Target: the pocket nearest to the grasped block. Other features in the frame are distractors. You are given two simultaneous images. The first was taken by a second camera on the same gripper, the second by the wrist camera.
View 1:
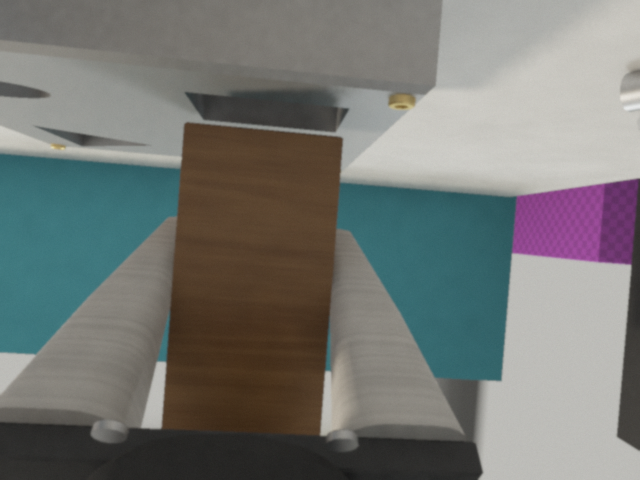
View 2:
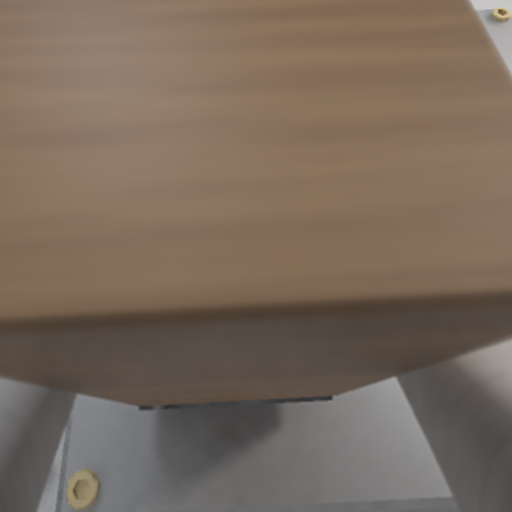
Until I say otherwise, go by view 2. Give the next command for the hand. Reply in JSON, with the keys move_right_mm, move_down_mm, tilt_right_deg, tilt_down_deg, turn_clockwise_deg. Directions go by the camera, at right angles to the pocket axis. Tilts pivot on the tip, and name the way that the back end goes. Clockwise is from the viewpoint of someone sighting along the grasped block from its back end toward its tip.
{"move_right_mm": -0.3, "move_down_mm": -0.3, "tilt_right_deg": 0, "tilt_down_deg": 0, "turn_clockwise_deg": 0}
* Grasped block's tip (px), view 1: [266, 139]
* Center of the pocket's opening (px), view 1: [269, 114]
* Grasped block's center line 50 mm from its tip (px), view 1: [252, 326]
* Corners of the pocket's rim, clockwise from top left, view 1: [183, 91], [350, 108], [335, 132], [203, 120]
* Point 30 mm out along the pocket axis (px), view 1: [260, 226]
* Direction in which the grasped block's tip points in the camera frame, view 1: [0.08, -1.00, -0.01]
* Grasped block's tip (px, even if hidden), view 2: [232, 325]
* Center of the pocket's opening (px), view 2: [231, 330]
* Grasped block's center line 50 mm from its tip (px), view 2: [227, 236]
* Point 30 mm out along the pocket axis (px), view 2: [229, 294]
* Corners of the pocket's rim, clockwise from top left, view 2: [145, 270], [310, 261], [333, 400], [138, 410]
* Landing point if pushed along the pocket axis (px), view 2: [232, 331]
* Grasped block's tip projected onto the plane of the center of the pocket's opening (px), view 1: [268, 114]
